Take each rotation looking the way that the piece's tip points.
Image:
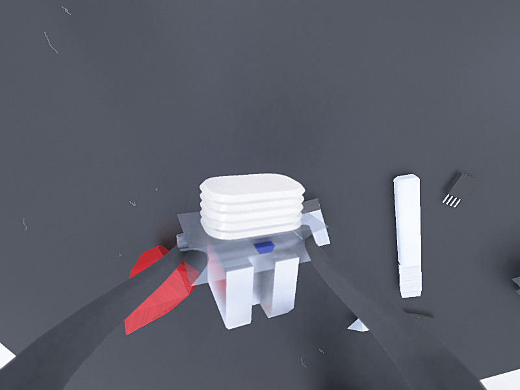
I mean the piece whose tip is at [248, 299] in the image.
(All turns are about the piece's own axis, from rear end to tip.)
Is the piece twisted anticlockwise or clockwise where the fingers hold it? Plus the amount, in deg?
anticlockwise, 23°
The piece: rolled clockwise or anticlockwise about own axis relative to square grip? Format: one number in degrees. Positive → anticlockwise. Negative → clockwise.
23
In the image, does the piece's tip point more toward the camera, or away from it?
away
